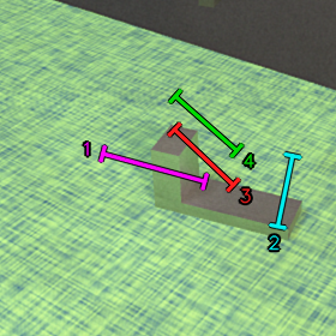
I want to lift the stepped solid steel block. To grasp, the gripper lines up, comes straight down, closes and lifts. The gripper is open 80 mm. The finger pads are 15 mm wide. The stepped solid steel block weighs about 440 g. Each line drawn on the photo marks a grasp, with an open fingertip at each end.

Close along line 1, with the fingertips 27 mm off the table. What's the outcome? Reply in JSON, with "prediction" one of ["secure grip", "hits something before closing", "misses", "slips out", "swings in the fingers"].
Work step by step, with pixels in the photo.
Open fingertips: (102, 153) and (204, 181)
Way in: clear.
The fingers overlap it by 22 mm from their tips.
Width at the pads: 20 mm
Once gripped, the pads press on it head-on.
Weight: about 440 g
Center of mass: (204, 185), 22 mm horizontally from the middle of where it's gripped
The pads can hold that.
Answer: {"prediction": "secure grip"}
